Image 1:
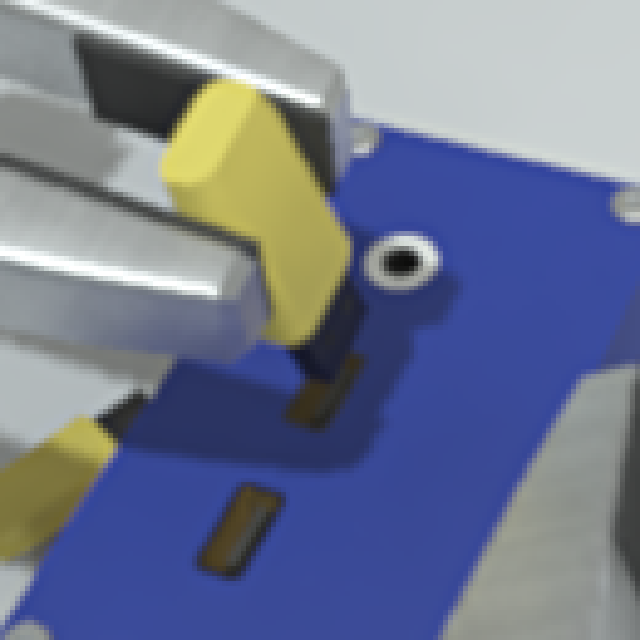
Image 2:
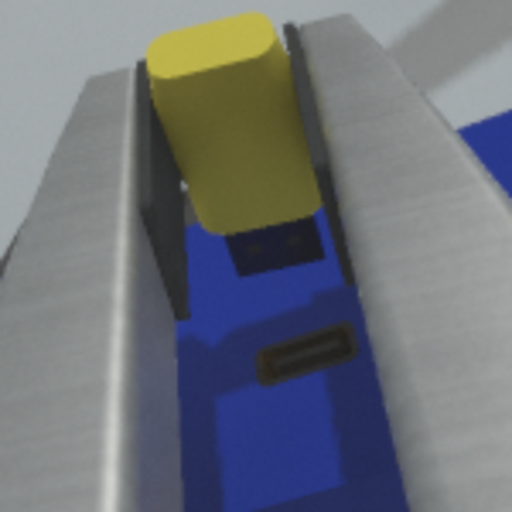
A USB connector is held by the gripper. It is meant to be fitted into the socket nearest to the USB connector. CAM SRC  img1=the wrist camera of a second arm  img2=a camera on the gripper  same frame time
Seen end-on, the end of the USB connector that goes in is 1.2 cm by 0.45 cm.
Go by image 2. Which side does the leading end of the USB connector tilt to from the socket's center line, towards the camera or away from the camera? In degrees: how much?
away, 12°
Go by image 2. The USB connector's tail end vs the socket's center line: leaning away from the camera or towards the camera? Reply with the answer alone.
towards
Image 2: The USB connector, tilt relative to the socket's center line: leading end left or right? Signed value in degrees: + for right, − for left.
-7
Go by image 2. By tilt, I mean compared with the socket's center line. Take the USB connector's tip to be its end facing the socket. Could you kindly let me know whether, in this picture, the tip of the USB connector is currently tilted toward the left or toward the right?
The tip is tilted toward the left.
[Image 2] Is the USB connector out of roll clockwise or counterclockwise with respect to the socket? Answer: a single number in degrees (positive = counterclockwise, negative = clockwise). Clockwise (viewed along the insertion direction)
0
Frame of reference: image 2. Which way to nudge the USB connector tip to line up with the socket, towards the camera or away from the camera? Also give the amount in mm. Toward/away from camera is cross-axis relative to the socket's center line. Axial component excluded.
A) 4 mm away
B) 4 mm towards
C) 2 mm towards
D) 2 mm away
B
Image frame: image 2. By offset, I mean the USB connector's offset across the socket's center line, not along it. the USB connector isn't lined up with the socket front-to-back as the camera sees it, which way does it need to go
forward, toward the camera
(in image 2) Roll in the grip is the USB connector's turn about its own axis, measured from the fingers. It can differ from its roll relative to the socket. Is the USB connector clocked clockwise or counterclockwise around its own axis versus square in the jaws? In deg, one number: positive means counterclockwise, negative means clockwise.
0
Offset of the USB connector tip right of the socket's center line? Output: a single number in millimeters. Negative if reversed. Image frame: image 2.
4
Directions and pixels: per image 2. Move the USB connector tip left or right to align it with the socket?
left
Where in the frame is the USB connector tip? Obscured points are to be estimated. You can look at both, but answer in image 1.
(337, 344)
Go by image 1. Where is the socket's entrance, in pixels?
(325, 388)
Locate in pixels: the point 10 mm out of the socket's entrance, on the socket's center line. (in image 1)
(314, 339)
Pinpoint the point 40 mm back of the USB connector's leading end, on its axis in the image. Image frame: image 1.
(215, 142)
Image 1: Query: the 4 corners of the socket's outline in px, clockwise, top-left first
(328, 350), (361, 359), (321, 428), (287, 417)
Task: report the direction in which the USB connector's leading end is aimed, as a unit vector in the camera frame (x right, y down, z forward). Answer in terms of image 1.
[0.22, 0.57, 0.79]
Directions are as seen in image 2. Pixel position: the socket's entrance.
(305, 354)
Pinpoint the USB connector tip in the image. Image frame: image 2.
(279, 256)
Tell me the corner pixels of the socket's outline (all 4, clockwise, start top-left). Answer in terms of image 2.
(260, 354), (346, 326), (352, 354), (264, 382)
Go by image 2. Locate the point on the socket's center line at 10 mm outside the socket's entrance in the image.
(277, 307)
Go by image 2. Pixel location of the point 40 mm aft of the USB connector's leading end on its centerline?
(213, 57)
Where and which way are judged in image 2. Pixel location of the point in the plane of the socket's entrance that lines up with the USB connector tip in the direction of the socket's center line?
(317, 320)
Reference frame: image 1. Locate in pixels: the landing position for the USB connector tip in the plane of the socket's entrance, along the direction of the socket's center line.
(351, 412)
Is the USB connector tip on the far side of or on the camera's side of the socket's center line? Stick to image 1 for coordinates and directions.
camera's side
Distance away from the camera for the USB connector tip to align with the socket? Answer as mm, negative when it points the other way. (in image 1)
5
